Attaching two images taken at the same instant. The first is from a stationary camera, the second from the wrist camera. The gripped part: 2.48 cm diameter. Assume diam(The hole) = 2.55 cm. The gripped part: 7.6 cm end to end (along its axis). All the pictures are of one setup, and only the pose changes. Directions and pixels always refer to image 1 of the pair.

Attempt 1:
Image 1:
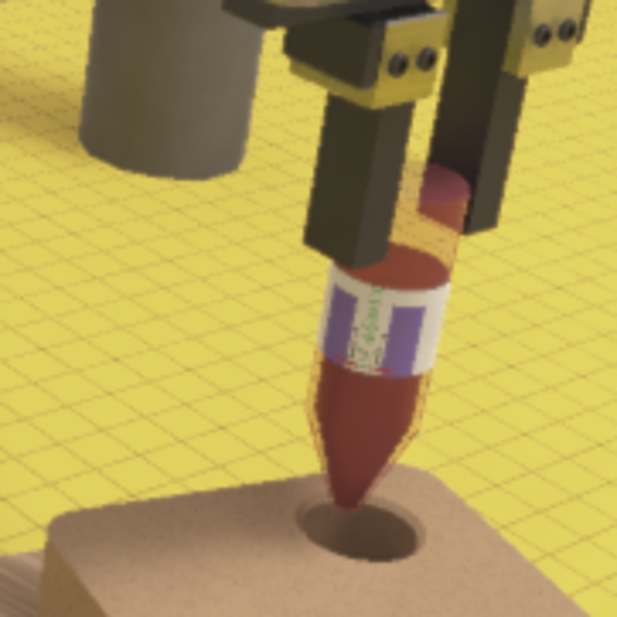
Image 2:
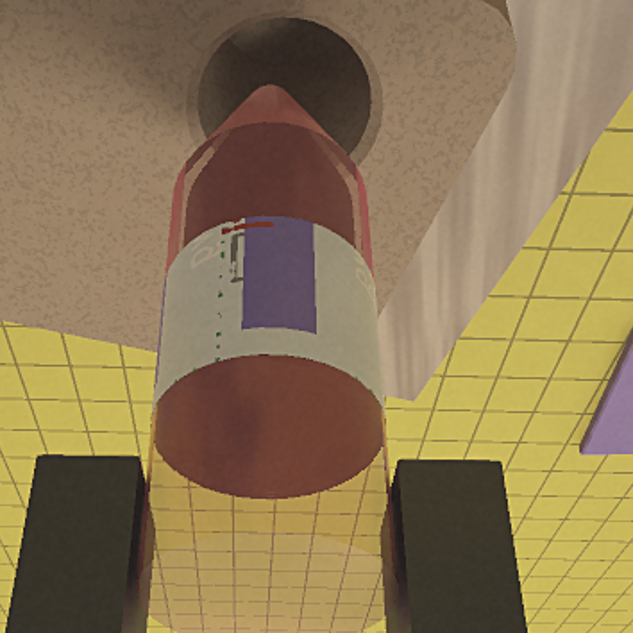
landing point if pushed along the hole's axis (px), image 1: (342, 520)

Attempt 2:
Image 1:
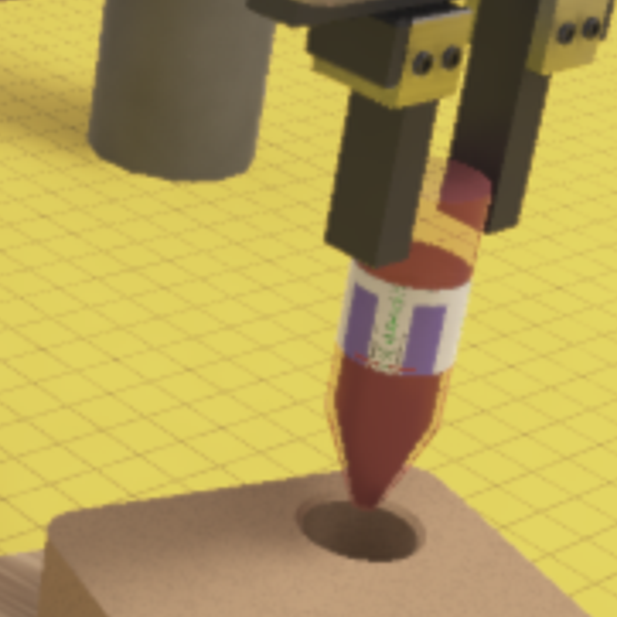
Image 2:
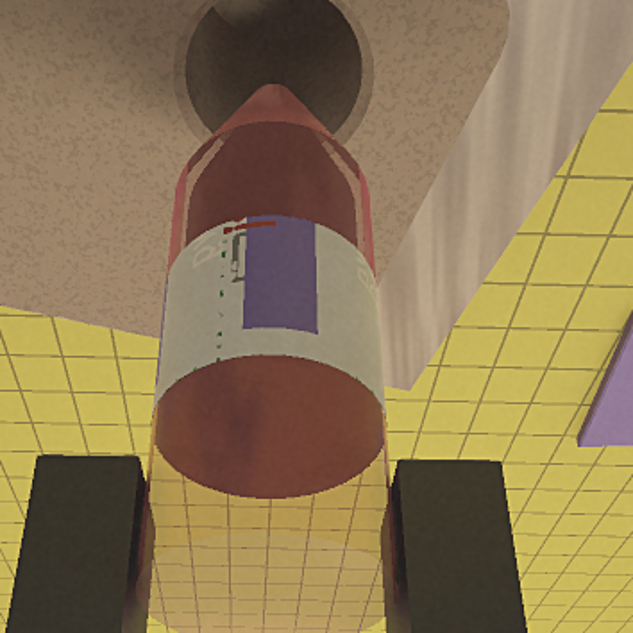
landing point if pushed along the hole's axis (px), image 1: (360, 525)

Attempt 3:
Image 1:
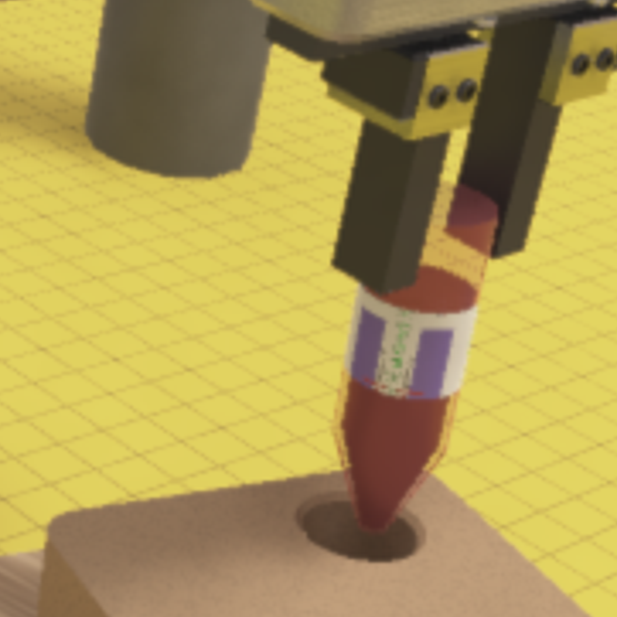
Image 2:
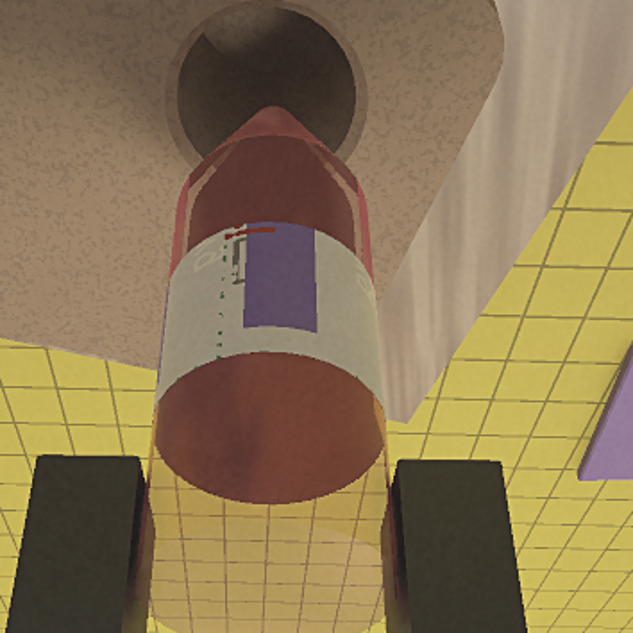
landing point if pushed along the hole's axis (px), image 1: (371, 528)

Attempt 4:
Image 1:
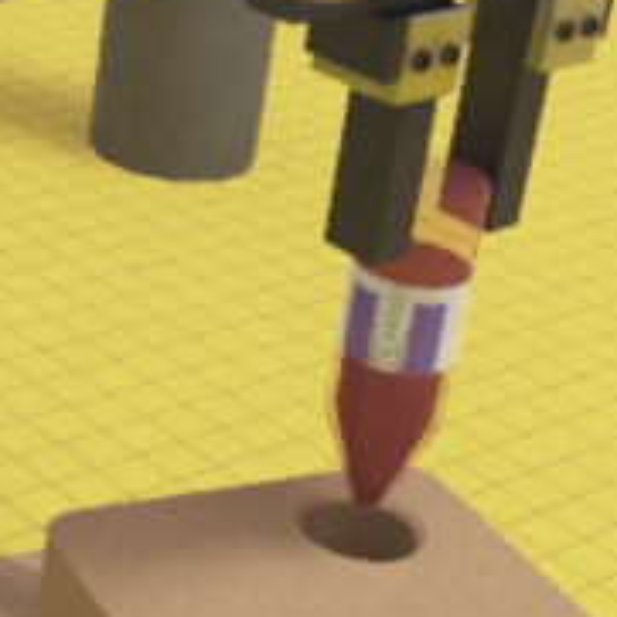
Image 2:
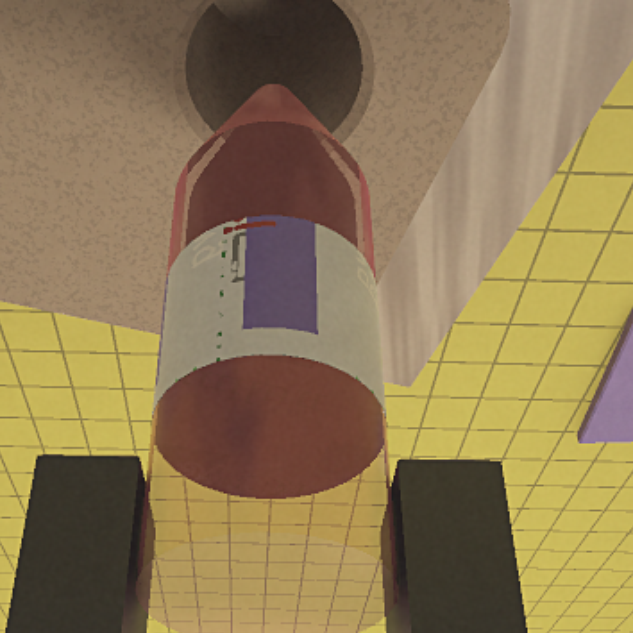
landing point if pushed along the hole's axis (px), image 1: (361, 525)
